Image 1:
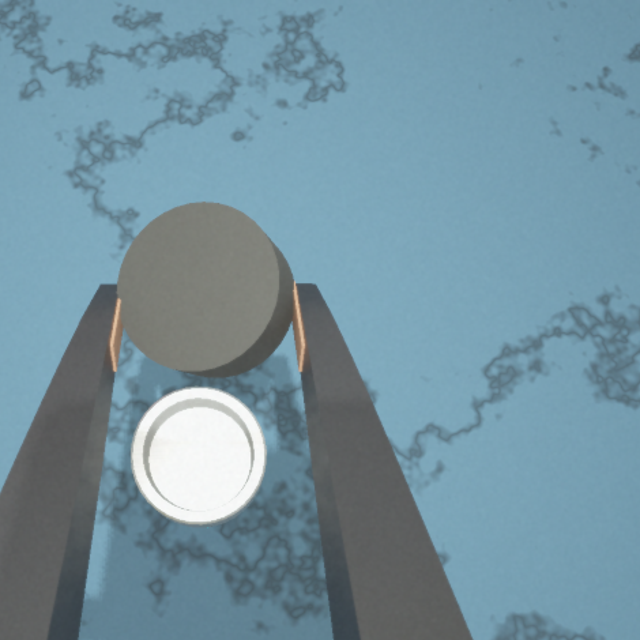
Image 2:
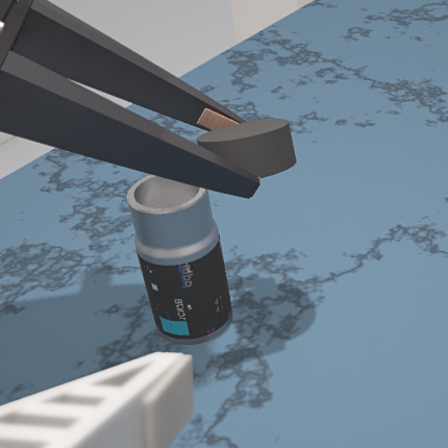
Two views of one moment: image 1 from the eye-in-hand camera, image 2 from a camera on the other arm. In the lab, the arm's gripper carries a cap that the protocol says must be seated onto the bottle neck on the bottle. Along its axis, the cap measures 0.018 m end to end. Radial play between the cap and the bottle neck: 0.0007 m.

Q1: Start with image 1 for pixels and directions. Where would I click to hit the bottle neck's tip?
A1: x=198, y=453

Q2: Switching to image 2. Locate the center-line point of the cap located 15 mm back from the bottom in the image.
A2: x=244, y=136

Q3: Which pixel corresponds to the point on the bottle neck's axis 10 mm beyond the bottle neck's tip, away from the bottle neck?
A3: x=162, y=171

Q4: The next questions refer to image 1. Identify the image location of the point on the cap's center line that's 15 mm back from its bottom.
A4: x=199, y=287

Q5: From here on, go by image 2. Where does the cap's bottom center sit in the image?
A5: x=252, y=169

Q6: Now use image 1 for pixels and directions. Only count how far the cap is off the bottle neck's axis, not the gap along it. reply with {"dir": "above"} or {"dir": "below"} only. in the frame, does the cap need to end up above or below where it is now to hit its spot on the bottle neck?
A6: {"dir": "below"}

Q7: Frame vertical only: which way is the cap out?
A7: Toward the top

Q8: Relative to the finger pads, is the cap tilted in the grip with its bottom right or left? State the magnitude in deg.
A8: Right, 19 degrees

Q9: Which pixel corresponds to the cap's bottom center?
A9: x=219, y=300

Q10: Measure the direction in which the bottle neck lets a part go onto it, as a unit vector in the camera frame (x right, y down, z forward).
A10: [0.01, 0.26, 0.97]

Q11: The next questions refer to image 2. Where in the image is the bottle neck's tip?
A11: x=167, y=190

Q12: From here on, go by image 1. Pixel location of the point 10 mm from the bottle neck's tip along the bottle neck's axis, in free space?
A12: x=197, y=450

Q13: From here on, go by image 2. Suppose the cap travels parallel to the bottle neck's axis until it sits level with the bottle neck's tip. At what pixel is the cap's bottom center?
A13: x=254, y=186

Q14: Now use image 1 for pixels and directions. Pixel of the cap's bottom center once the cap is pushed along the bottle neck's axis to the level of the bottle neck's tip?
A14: x=218, y=309

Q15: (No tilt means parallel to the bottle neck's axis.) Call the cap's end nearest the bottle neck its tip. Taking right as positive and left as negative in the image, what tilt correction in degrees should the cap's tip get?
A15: -19°

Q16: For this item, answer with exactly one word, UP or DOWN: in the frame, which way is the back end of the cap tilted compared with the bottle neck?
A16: DOWN

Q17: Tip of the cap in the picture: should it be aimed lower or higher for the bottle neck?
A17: lower
